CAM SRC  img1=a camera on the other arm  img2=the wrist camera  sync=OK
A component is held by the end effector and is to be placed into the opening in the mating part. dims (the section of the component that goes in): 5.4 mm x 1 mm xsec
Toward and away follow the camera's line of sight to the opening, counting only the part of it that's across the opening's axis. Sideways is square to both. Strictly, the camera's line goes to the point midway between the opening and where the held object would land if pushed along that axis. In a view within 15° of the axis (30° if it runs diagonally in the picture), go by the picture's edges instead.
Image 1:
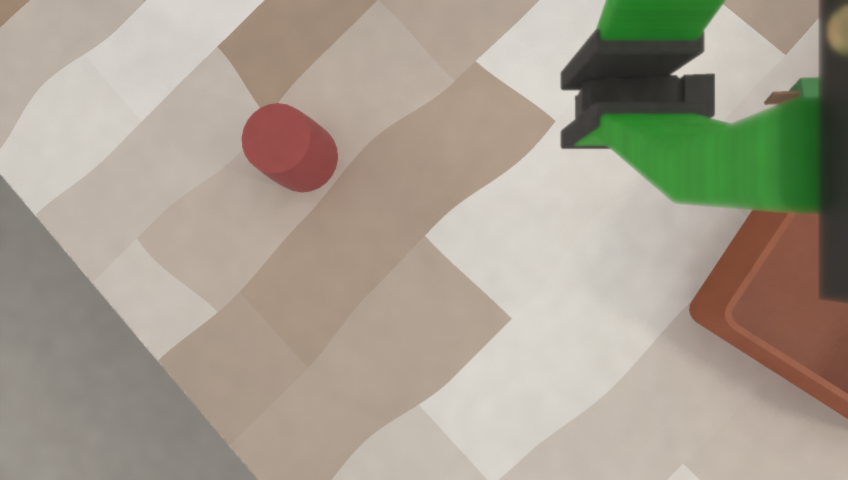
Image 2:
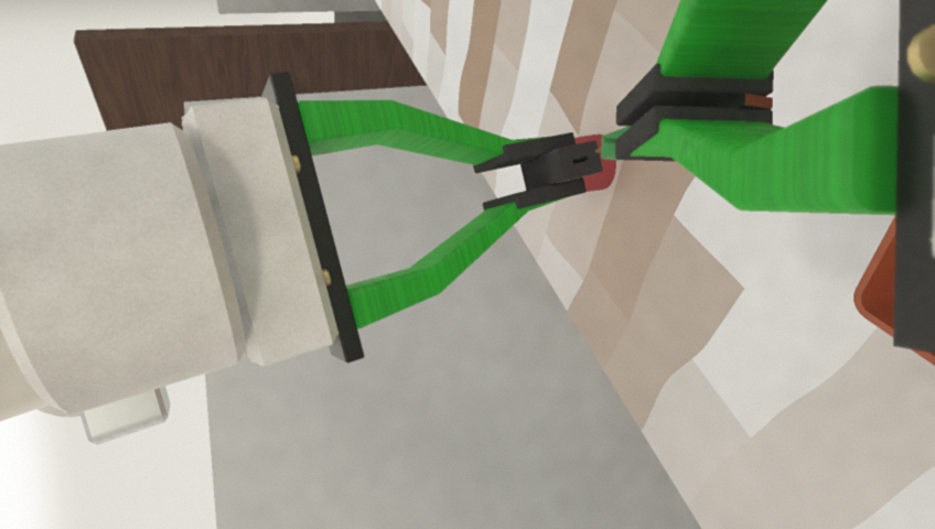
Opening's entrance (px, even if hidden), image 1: (702, 102)
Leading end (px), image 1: (768, 98)
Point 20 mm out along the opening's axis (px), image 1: (783, 99)
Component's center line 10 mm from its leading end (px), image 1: (810, 97)
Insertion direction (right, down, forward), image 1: [-0.99, 0.00, 0.13]
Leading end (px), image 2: (602, 151)
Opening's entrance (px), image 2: (580, 160)
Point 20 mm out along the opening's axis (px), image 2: (614, 148)
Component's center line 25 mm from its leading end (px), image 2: (650, 136)
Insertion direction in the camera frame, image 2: [-0.32, 0.00, 0.95]
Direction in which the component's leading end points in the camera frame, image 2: [-0.29, -0.02, 0.96]
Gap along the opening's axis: 16 mm
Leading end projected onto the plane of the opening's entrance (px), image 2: (577, 160)
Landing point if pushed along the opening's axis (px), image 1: (704, 100)
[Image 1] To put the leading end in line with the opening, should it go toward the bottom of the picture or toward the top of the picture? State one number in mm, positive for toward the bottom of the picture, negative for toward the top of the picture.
0
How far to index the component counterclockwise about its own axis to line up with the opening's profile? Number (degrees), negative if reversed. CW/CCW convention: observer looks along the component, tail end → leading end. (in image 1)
16
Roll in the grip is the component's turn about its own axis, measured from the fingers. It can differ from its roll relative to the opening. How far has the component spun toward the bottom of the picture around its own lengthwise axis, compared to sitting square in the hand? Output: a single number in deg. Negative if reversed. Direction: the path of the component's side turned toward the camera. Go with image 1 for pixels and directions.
0
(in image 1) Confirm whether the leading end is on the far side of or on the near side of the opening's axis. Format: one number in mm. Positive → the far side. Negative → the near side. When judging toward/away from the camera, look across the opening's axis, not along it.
-1
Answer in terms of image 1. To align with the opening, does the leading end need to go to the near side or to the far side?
Far side
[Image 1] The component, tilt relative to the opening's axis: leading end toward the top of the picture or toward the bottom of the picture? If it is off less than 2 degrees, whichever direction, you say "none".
none
